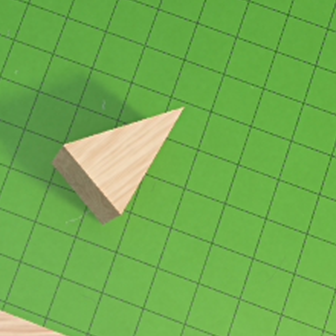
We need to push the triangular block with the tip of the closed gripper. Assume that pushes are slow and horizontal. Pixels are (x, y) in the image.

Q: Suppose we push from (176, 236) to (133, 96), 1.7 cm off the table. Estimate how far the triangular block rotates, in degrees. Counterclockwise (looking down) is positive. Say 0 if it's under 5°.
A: 38
